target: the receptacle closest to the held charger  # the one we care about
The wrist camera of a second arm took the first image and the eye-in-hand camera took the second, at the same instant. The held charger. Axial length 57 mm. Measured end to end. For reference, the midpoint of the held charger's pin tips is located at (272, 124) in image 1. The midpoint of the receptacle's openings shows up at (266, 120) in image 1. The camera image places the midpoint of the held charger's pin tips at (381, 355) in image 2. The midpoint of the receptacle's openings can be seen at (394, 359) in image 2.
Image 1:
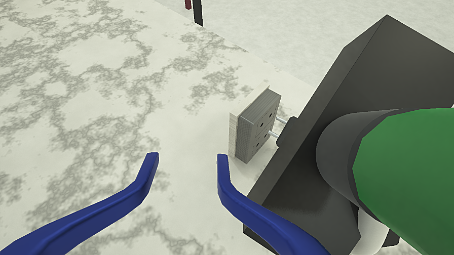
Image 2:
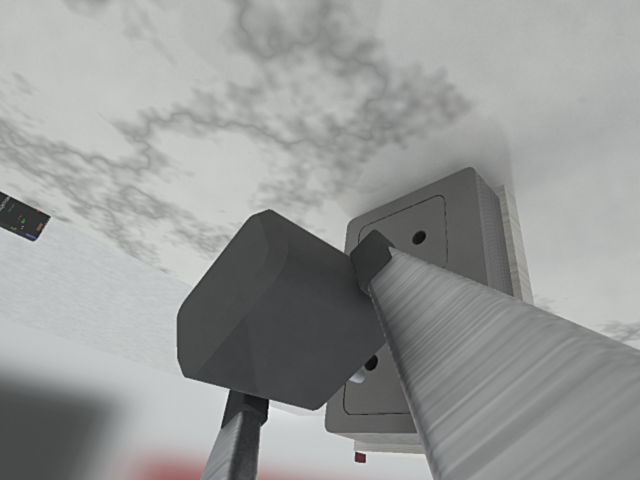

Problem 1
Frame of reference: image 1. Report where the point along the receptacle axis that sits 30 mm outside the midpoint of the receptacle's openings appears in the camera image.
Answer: (287, 132)

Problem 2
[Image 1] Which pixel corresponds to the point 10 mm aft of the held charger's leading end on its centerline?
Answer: (279, 128)

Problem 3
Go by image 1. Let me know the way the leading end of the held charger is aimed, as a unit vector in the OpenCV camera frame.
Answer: [-0.79, -0.47, 0.39]

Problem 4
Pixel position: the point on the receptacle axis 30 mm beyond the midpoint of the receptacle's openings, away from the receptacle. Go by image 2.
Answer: (330, 326)

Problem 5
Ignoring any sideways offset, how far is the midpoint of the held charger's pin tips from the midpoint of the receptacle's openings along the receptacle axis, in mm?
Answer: 10 mm

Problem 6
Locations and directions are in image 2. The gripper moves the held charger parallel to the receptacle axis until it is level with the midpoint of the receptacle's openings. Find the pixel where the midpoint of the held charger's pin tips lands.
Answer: (401, 365)

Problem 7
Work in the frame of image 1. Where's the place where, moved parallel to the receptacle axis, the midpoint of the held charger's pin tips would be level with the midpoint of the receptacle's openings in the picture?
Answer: (265, 120)

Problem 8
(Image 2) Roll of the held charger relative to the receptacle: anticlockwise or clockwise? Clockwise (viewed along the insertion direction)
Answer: anticlockwise

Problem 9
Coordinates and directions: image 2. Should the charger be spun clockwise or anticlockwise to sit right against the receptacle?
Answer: clockwise

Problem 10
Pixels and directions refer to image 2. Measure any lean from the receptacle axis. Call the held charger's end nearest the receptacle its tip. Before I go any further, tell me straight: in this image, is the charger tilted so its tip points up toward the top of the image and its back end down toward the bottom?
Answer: Yes

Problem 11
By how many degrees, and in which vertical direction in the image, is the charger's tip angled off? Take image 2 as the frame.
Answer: 2° up

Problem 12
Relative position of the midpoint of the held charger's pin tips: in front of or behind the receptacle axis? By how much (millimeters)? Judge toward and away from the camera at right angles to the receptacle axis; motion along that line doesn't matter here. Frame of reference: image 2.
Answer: 4 mm in front

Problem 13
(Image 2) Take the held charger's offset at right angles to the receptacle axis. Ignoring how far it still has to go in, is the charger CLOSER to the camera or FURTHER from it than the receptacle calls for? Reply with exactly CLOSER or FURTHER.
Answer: CLOSER

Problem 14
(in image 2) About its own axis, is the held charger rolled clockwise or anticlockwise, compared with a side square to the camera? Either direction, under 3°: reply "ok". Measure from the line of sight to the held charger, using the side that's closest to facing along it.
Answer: clockwise

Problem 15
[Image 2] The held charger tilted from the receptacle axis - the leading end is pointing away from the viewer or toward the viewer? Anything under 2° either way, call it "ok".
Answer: ok

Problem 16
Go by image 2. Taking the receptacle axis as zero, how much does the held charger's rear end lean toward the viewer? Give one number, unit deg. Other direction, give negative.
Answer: 0

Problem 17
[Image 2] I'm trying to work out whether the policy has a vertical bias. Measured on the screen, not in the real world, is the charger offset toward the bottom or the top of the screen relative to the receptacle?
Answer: Bottom

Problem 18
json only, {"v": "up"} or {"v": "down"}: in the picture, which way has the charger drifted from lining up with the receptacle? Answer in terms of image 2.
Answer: {"v": "down"}

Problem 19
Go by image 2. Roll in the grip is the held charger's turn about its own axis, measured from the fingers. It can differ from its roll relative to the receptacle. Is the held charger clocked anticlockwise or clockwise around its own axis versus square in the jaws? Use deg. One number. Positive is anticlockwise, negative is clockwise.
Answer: 0

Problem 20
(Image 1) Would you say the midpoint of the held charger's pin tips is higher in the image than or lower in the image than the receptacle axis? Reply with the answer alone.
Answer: lower

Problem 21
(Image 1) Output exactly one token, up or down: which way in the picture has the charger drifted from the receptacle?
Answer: down

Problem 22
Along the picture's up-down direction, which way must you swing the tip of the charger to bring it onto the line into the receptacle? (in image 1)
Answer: Upward

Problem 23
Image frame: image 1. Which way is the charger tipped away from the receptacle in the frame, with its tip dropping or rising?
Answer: dropping
